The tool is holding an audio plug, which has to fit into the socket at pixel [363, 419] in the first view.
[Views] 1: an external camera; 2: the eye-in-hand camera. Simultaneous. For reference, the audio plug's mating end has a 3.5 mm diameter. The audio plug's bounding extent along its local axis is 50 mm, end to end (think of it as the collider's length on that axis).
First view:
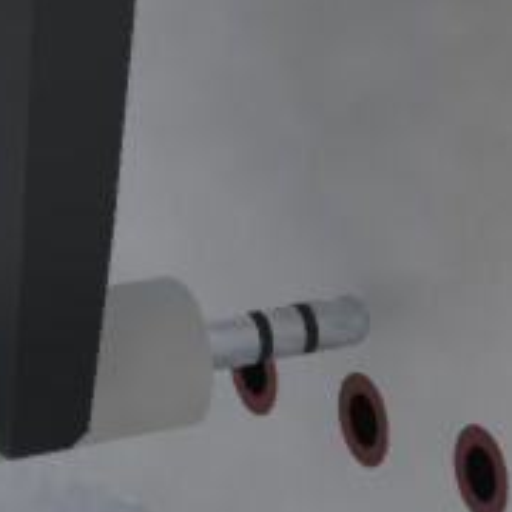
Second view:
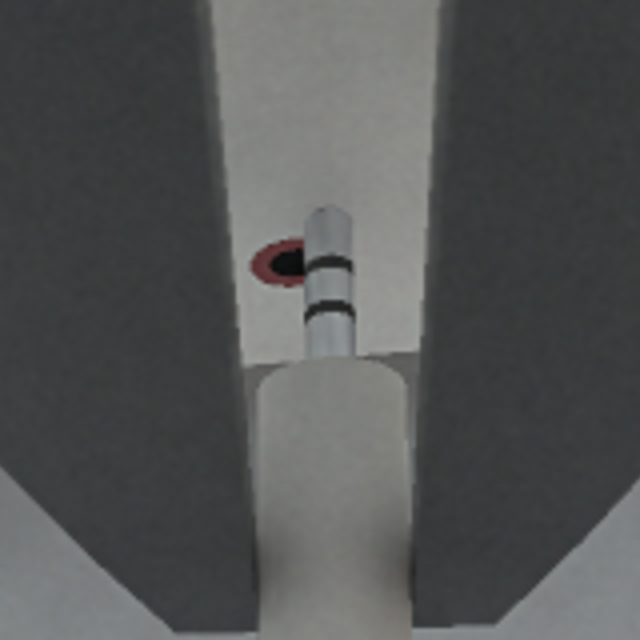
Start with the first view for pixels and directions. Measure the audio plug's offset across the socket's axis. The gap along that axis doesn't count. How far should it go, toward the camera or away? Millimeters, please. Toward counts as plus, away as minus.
-5.0 mm
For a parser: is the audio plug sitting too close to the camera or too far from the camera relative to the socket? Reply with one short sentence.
It is too close to the camera.
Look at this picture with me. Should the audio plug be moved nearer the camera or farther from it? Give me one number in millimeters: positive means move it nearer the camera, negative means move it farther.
-5.0 mm
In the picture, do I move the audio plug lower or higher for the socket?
Move it lower in the picture.
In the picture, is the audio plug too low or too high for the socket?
It's too high in the picture.
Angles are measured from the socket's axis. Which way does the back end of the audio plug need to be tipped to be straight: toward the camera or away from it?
The back end needs to be tipped toward the camera.
